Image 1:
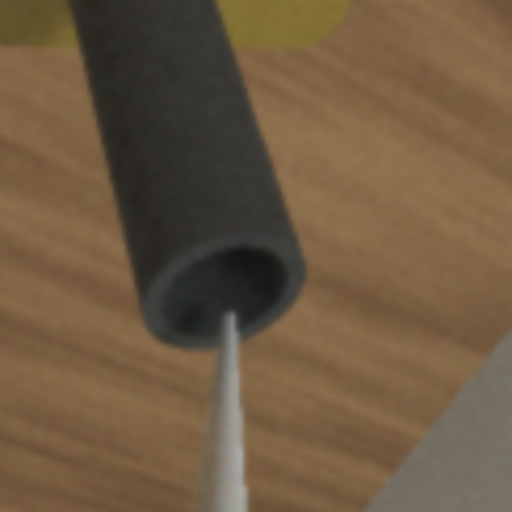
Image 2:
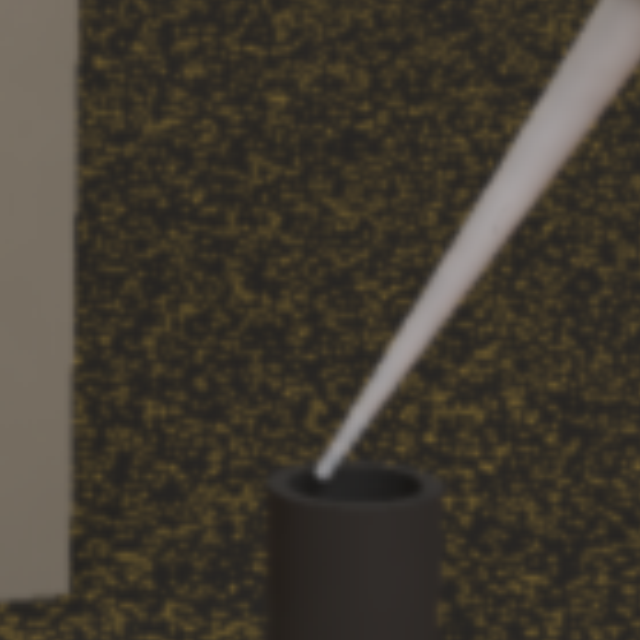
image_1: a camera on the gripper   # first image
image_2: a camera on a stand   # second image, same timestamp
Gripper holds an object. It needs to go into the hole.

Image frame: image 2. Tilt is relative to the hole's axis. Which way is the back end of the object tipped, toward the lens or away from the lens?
Away from the lens

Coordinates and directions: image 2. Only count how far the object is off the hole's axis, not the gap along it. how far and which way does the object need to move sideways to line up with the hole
3.1 mm right

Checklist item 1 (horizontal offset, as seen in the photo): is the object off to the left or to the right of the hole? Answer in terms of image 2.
Left

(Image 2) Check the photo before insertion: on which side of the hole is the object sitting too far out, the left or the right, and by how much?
The left, 3.1 mm

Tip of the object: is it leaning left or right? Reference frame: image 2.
Left.

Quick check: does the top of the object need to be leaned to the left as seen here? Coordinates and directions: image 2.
Yes.

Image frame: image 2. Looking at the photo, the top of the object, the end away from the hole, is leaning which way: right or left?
right

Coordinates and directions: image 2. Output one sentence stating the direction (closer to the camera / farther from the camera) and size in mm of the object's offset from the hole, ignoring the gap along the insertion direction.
The object is 0.9 mm farther from the camera.

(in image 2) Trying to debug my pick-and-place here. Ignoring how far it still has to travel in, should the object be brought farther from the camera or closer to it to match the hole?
Closer
